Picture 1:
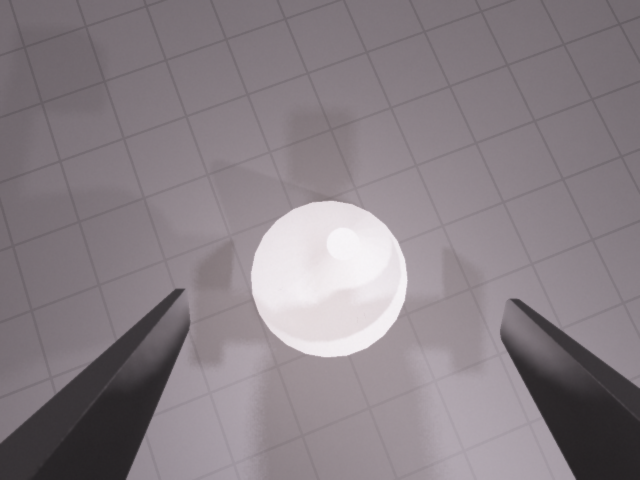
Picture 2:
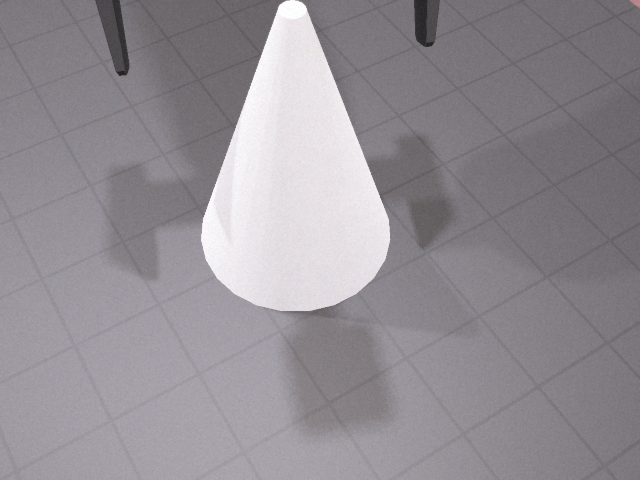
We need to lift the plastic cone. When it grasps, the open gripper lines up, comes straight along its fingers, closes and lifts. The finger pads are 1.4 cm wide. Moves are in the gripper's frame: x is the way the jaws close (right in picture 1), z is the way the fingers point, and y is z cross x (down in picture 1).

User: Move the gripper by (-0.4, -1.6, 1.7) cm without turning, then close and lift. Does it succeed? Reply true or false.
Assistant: true

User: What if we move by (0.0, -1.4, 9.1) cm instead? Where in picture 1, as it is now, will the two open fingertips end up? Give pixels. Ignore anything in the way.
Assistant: (238, 189) and (439, 196)

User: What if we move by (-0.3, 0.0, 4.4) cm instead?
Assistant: (211, 252) and (455, 260)
